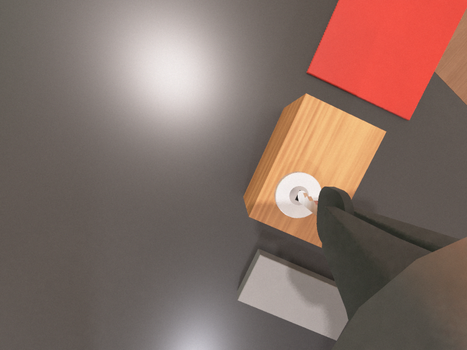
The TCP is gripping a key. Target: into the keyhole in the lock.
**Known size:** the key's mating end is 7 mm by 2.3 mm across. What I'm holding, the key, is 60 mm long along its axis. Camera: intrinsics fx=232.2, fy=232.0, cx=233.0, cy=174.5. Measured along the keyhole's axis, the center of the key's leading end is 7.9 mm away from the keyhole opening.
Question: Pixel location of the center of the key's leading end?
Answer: [299, 195]
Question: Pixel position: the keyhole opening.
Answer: [299, 195]
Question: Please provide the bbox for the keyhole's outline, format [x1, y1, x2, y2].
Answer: [294, 190, 303, 201]
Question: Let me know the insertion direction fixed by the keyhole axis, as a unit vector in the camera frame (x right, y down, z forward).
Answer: [-0.02, -0.13, 0.99]
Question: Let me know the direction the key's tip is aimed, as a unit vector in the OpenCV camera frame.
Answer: [-0.02, -0.13, 0.99]
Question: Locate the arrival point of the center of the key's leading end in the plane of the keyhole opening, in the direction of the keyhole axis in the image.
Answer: [296, 192]
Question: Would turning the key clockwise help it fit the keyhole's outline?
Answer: Yes.
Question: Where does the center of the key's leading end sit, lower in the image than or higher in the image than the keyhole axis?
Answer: Higher
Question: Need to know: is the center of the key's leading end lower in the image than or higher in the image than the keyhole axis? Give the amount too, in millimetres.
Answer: Higher, 2.1 mm
